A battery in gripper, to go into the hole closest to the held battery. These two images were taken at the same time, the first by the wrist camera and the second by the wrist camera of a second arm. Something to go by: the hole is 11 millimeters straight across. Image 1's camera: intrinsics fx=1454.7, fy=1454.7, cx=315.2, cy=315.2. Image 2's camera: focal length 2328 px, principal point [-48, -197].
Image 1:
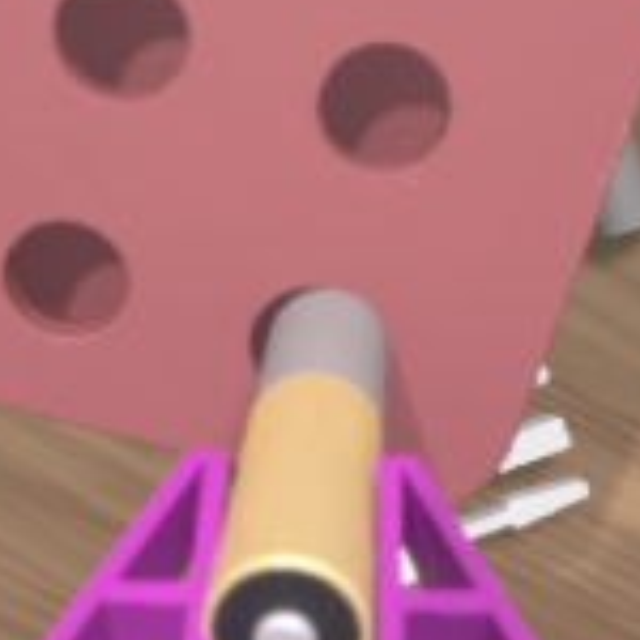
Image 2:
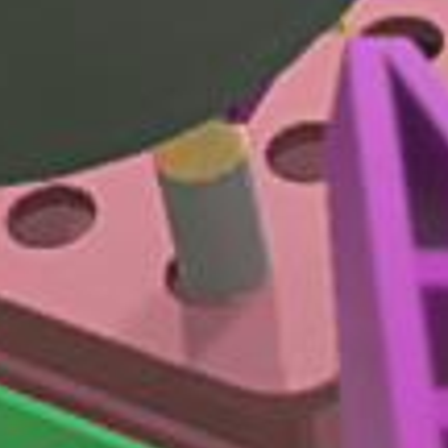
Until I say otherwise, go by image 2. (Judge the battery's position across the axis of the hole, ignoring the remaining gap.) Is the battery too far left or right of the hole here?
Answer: right
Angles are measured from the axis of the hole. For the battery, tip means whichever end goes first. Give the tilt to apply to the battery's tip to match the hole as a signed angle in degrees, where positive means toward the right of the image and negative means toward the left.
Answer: -2°
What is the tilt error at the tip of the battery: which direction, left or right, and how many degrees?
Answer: Right, 2°
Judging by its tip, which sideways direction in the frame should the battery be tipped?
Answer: Left
